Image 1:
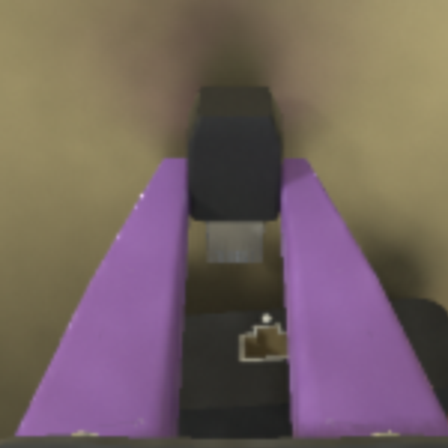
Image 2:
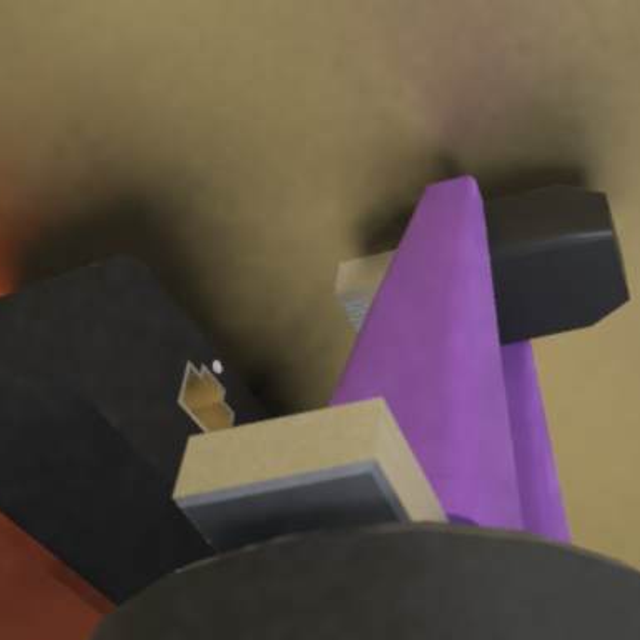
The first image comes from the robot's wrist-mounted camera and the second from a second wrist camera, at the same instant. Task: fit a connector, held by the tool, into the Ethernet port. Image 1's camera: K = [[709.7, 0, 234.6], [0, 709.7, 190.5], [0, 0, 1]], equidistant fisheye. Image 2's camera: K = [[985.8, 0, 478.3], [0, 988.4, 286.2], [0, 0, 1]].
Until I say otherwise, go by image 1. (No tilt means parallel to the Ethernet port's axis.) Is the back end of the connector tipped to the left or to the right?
right
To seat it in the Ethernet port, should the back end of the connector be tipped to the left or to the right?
left
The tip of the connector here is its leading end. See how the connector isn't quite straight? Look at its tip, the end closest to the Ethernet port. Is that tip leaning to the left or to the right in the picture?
Left
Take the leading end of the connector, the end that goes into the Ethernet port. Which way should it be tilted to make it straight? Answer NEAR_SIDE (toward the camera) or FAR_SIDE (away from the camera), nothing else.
NEAR_SIDE
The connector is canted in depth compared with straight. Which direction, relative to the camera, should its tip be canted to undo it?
Toward the camera
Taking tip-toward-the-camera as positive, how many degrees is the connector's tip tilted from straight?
-2.5 degrees
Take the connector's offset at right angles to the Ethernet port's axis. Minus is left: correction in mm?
6 mm
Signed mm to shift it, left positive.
-6 mm
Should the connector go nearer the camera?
Yes
